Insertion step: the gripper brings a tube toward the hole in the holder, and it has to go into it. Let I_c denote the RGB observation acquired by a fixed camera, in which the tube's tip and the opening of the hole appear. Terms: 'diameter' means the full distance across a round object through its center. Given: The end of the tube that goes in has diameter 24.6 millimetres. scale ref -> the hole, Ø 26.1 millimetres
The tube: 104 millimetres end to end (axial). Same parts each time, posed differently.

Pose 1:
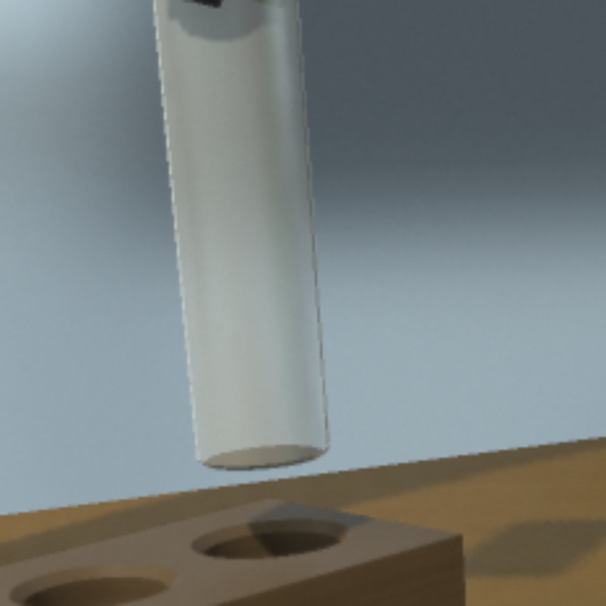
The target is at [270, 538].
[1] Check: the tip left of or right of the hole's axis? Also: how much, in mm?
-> 0 mm
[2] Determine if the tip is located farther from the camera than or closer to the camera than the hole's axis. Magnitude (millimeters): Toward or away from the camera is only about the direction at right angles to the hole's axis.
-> 0 mm
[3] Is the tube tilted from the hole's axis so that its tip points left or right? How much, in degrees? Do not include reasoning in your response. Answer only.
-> 0.0°
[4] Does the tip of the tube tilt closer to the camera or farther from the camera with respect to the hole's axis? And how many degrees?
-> 0.0°
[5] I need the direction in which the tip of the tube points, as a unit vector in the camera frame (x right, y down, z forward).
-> [0.10, 0.94, 0.32]

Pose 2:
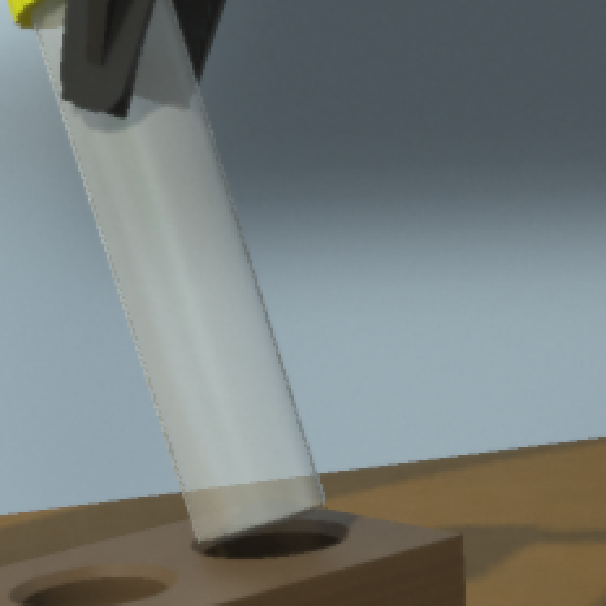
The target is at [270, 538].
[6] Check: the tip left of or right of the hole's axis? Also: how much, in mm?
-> 1 mm left
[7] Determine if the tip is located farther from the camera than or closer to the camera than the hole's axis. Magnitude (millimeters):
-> 4 mm closer
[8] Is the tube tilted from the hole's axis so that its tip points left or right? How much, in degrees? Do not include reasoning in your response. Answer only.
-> 12.6° right
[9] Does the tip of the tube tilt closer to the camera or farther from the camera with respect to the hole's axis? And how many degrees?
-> 10.5° closer
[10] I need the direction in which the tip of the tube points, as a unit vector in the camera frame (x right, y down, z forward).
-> [0.31, 0.94, 0.13]

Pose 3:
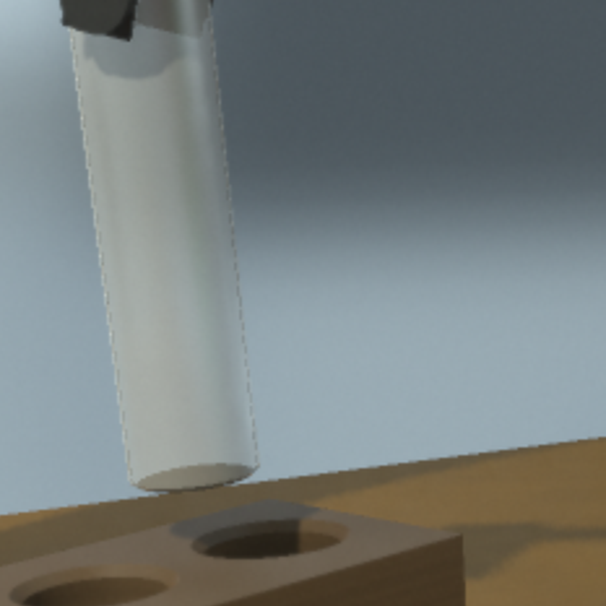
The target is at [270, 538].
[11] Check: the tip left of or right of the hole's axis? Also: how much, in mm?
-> 13 mm left
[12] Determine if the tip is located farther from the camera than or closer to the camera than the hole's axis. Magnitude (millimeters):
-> 5 mm farther
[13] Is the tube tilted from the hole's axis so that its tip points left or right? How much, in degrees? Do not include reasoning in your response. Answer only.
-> 1.3° right
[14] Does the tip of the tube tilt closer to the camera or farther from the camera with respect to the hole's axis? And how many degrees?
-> 1.1° farther
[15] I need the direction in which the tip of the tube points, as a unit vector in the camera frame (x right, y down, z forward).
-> [0.12, 0.93, 0.34]

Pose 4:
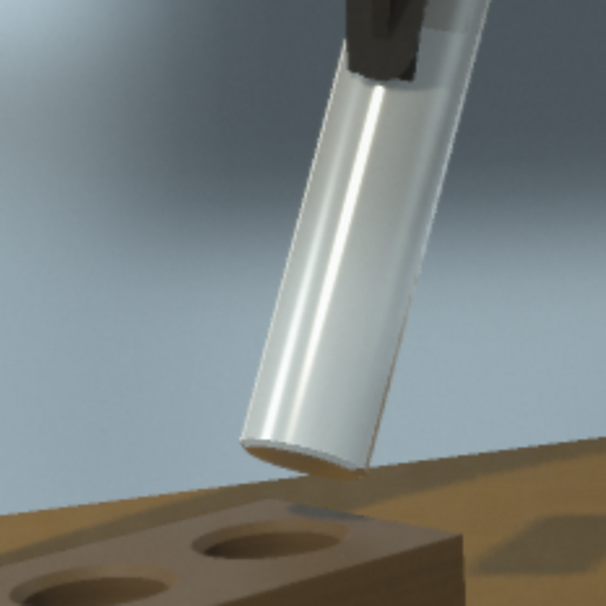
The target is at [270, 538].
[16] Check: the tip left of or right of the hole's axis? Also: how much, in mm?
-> 7 mm right
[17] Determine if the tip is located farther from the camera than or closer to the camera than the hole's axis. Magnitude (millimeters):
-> 7 mm farther
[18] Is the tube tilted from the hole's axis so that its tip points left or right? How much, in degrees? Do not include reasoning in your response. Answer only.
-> 19.1° left
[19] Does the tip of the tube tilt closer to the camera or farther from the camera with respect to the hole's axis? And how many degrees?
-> 20.9° closer
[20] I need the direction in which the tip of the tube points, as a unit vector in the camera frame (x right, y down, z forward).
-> [-0.25, 0.97, -0.01]

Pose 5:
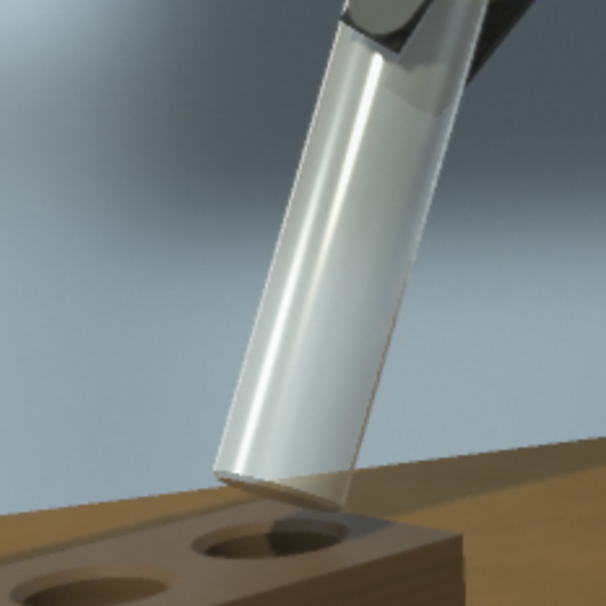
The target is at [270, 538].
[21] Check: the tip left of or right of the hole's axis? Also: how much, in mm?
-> 2 mm right
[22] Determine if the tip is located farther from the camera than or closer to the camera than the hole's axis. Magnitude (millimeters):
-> 6 mm closer
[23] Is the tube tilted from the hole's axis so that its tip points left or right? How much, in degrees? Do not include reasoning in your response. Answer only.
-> 20.7° left
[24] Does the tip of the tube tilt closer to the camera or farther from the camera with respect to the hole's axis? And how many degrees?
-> 17.6° closer
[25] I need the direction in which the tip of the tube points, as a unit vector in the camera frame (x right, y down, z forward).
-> [-0.27, 0.96, 0.04]

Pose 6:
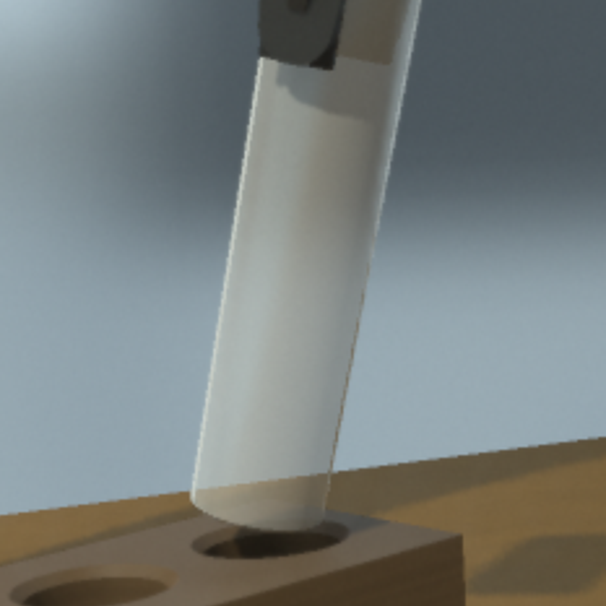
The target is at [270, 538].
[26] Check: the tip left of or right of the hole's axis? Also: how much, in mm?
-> 2 mm left
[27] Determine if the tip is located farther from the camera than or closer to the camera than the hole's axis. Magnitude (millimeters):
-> 3 mm closer
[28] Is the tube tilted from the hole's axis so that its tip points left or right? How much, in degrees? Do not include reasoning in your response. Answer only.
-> 14.2° left
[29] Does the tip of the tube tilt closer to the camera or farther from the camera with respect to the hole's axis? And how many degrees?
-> 6.0° farther
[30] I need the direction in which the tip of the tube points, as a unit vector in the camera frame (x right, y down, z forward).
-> [-0.15, 0.90, 0.42]

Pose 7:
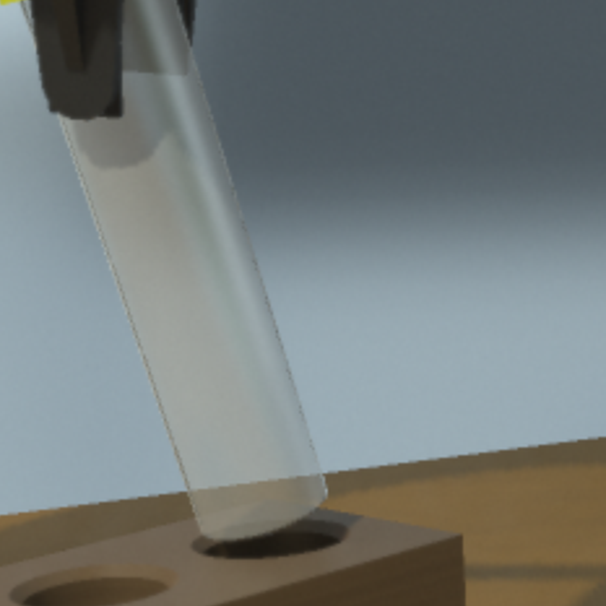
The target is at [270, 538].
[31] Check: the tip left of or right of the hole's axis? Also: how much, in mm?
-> 1 mm left
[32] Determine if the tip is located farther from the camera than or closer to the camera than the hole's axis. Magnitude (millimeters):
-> 0 mm
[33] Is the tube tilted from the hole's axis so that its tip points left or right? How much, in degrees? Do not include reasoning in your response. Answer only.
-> 12.5° right
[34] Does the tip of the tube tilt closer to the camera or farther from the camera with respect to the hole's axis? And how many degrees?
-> 7.0° farther
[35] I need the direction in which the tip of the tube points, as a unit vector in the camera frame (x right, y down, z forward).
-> [0.31, 0.86, 0.41]

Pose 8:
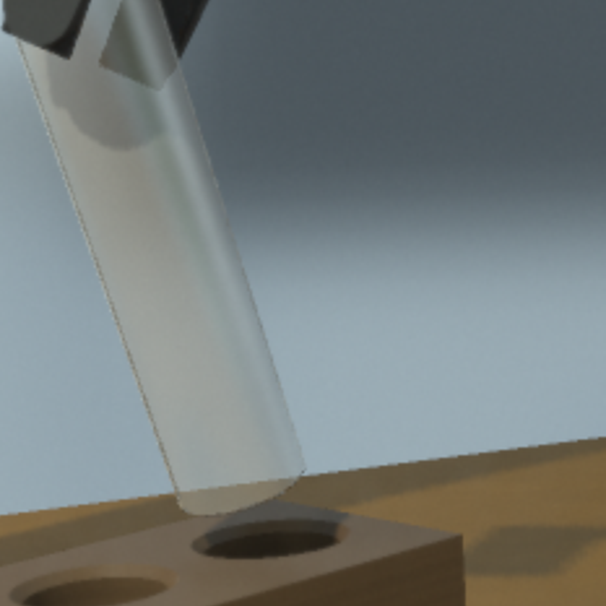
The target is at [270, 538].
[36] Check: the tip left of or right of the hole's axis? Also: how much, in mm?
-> 4 mm left
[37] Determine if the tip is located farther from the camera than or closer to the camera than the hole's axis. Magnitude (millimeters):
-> 2 mm farther
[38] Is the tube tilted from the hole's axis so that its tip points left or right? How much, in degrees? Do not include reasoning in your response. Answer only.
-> 12.6° right
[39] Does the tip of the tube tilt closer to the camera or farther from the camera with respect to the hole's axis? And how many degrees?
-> 8.7° farther
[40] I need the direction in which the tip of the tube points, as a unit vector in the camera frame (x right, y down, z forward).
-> [0.31, 0.84, 0.44]
